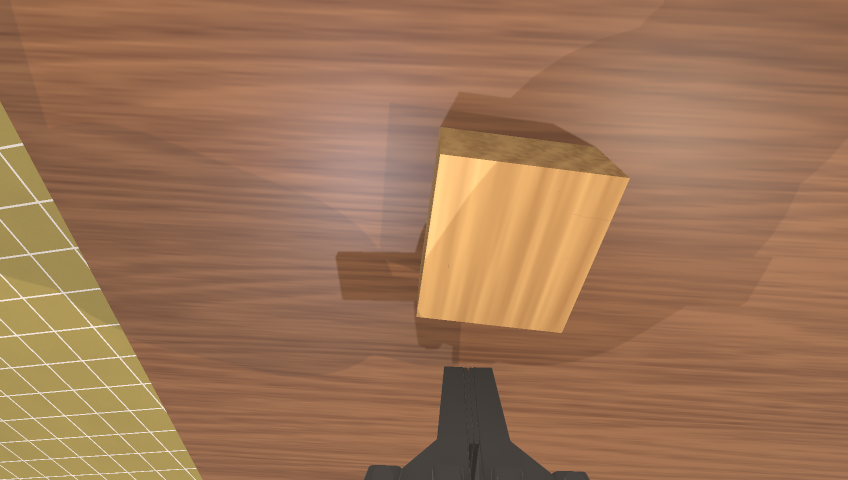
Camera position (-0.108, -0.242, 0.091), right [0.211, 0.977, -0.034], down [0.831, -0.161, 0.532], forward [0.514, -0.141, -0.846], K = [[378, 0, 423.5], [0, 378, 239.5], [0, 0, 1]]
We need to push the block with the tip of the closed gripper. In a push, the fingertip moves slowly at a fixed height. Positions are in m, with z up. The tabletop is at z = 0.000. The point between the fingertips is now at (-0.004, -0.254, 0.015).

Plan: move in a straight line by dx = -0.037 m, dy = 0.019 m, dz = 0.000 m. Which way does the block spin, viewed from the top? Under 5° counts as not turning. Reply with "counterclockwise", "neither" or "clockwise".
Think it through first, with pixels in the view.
The push goes from (466, 389) to (518, 290).
In the view, it goes mostly up.
The center of mass is at (503, 234). Projected to the push's height, it's at (506, 245).
The push's line passes right of the center of mass.
Pushing up, right of the center of mass, turns it counterclockwise.
Answer: counterclockwise

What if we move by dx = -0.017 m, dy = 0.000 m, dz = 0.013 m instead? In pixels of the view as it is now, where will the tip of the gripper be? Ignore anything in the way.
(459, 393)

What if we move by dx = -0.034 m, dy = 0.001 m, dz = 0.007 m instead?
(452, 329)
